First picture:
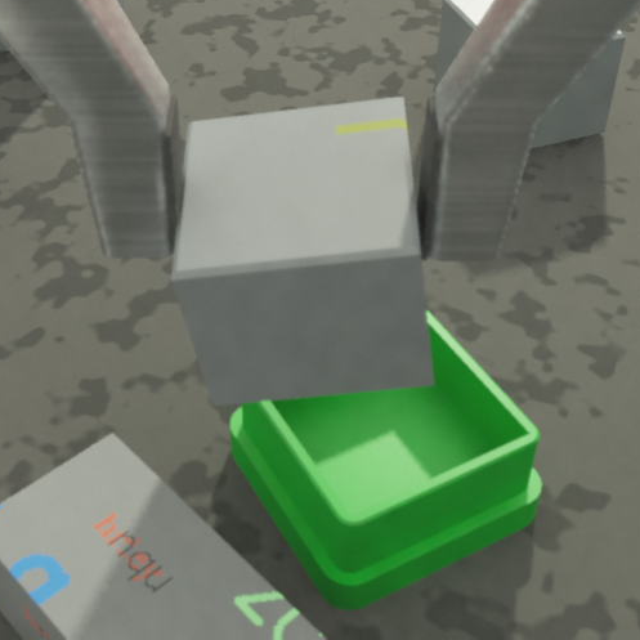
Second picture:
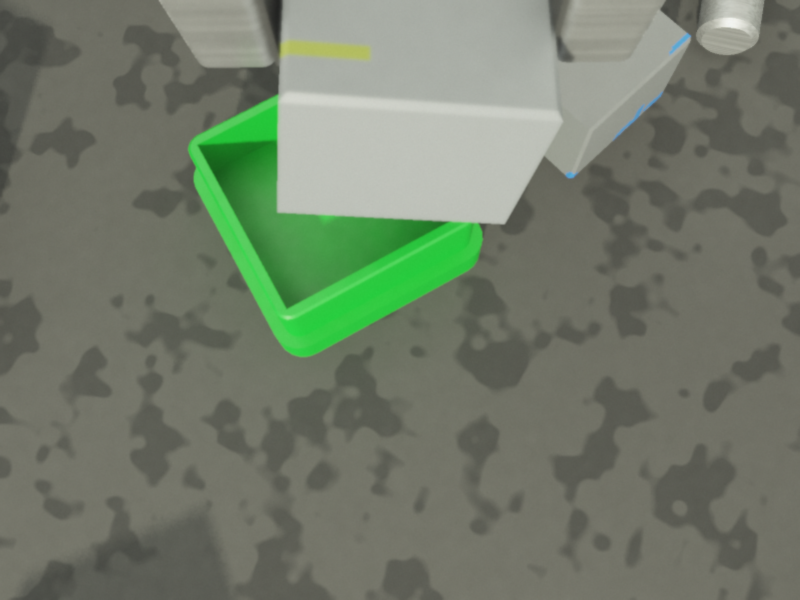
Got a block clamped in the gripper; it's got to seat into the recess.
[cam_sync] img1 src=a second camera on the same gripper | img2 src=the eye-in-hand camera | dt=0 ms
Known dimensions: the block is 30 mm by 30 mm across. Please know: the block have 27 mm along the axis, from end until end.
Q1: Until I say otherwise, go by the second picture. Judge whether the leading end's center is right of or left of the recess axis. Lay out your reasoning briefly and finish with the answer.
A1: Leading end at (391, 122), recess at (329, 178)
Gap along the axis ≈ 18.5 mm
Pushed straight in, it lands at (395, 176)
Its miss has a component of 65.2 px right
Scale that way ≈ 6.3 px/mm
Offset = 65.2 / 6.3 = 10.3 mm
Final answer: Right
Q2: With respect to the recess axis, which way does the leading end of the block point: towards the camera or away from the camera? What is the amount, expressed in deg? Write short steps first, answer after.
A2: Leading end at (391, 122)
20 mm back along its center line: (413, 30)
If it were straight, that would be at (386, 42)
The difference has a component of 9.9 px away from the camera
At about 7.59 px/mm, that's 9.9 / 7.59 = 1.3 mm
Its top leans asin(1.3 / 20) = 4° that way, so its leading end points towards the camera
Final answer: Towards, 4 degrees
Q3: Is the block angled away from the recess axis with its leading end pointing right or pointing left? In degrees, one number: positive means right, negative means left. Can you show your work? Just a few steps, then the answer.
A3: Leading end at (391, 122)
20 mm back along its center line: (413, 30)
If it were straight, that would be at (386, 42)
The difference has a component of 28.7 px right
At about 8.58 px/mm, that's 28.7 / 8.58 = 3.3 mm
Its top leans asin(3.3 / 20) = 9° that way, so its leading end points left
Final answer: -9
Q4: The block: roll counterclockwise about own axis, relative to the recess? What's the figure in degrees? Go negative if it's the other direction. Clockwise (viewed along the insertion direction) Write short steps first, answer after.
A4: Across its leading end, its midline runs from (287, 115) to (492, 129)
Matched to the recess, that would run from (299, 161) to (477, 86)
So it's rolled about 29° clockwise
Final answer: -29
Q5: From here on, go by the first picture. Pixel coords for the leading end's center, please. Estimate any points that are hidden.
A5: (321, 315)
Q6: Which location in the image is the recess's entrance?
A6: (386, 401)
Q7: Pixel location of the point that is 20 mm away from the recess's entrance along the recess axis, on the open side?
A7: (394, 307)
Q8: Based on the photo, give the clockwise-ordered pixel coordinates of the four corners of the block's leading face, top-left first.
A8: (229, 255), (412, 236), (428, 384), (220, 404)
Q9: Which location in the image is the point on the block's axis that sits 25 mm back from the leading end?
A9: (295, 188)
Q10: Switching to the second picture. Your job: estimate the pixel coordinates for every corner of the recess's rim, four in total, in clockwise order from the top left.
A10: (196, 144), (368, 57), (465, 213), (286, 309)
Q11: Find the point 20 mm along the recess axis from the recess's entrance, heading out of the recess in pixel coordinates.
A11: (314, 119)
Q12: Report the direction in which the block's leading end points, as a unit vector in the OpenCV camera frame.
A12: [-0.13, 0.35, 0.93]
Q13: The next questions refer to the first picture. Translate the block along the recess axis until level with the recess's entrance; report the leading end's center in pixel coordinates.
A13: (319, 402)
